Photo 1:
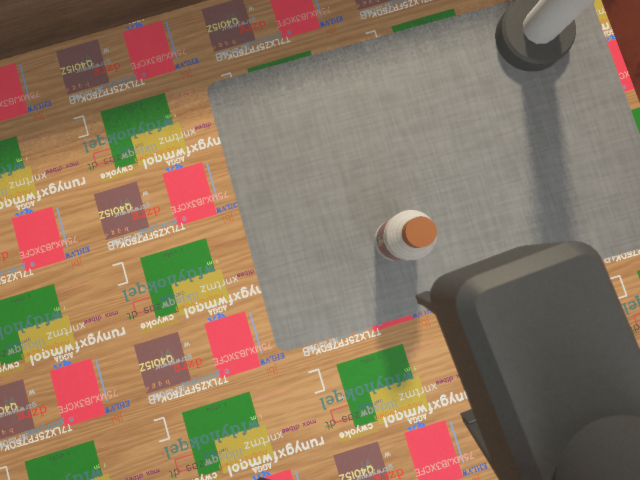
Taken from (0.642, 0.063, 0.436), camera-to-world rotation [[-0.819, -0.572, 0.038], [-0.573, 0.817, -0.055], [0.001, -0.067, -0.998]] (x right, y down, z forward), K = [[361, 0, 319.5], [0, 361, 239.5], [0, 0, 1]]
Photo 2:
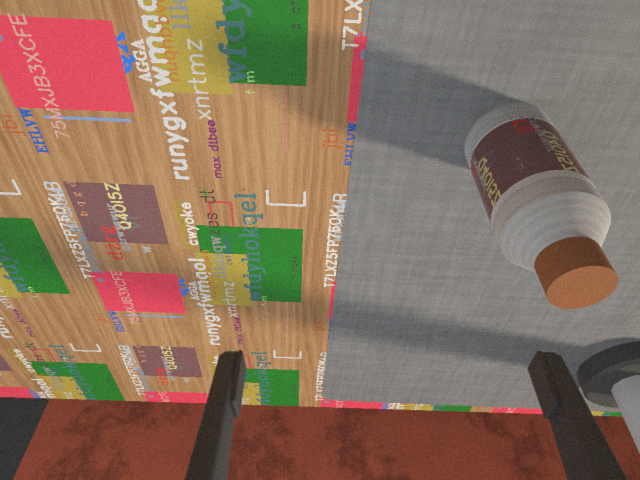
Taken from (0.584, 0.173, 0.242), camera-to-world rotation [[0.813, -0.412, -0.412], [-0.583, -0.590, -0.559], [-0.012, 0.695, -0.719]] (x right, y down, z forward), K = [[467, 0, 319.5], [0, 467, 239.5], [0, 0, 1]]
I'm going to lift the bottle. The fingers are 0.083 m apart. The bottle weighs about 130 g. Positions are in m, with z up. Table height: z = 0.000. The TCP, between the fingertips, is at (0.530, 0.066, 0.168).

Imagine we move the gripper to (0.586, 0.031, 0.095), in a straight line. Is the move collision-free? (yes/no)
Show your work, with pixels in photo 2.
Path of the gripper's tip: (387, 358) to (539, 192)
Height above the table: 0.168 m to 0.095 m
Nothing is in the way.
Answer: yes

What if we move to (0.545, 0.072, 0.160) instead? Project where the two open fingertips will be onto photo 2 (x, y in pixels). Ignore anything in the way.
(274, 306) and (569, 306)

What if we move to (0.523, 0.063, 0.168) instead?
(235, 369) and (512, 370)

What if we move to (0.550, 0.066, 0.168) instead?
(298, 335) and (604, 336)

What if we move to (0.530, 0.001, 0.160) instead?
(361, 416) and (581, 417)

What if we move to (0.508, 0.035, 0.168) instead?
(259, 417) and (499, 418)

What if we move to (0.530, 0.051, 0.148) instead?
(280, 325) and (526, 326)

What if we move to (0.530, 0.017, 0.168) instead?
(338, 420) and (577, 421)

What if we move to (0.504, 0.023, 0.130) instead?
(279, 343) and (476, 343)
